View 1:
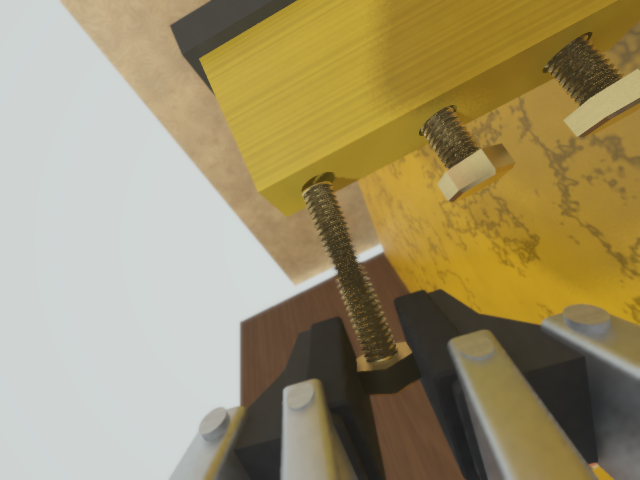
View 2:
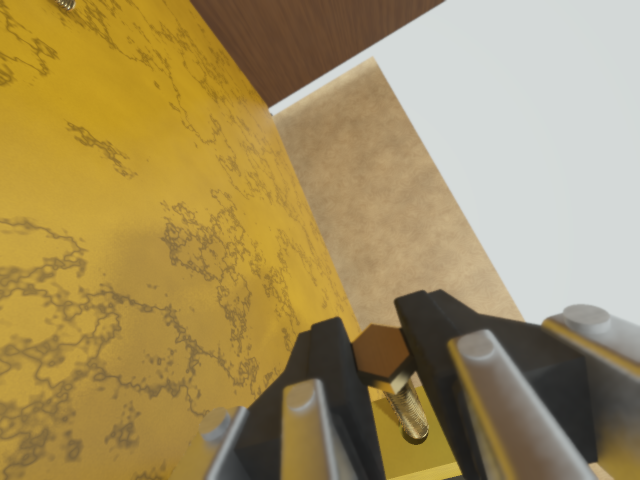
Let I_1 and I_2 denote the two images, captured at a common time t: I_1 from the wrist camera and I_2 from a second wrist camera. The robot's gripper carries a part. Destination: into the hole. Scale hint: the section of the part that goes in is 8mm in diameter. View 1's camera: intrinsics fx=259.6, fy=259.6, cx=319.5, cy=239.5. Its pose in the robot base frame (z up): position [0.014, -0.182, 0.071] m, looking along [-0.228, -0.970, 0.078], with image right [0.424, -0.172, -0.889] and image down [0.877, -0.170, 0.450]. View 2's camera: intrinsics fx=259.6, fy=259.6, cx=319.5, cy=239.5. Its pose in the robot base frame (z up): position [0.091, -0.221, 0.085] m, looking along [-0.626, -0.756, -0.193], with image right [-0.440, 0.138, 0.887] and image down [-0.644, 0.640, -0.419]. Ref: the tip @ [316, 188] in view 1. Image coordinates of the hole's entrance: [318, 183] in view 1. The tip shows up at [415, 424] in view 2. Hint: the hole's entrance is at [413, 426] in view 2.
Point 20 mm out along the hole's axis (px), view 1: [356, 256]
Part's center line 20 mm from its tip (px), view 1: [346, 264]
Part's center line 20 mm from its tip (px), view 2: [403, 399]
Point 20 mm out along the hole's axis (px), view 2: [397, 412]
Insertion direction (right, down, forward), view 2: [0.44, 0.64, 0.63]
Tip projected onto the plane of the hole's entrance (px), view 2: [415, 424]
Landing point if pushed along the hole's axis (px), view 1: [315, 186]
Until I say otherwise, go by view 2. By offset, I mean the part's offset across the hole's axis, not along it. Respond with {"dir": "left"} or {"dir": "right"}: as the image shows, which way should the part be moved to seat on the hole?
{"dir": "left"}
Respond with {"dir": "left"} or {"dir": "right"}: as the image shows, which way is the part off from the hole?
{"dir": "right"}
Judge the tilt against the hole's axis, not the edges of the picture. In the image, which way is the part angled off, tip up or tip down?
Tip down
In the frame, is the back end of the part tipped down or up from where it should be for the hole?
up
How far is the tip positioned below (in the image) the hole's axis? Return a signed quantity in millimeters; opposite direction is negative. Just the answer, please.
-0.4
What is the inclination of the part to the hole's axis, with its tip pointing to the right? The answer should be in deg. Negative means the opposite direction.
-4
